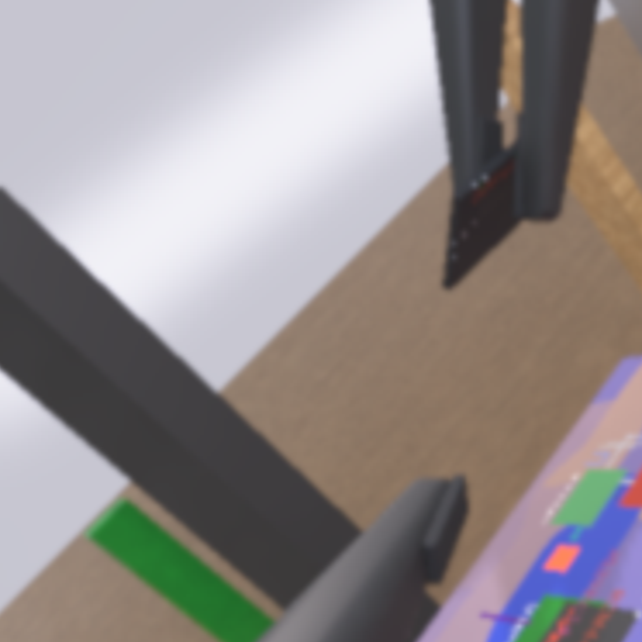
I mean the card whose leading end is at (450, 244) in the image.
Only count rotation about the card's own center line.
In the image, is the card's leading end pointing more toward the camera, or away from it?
Toward

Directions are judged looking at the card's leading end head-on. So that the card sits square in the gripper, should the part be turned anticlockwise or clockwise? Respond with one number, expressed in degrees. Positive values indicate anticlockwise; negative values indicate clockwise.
32

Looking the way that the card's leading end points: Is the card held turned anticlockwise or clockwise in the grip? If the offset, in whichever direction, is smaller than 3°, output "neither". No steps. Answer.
Anticlockwise
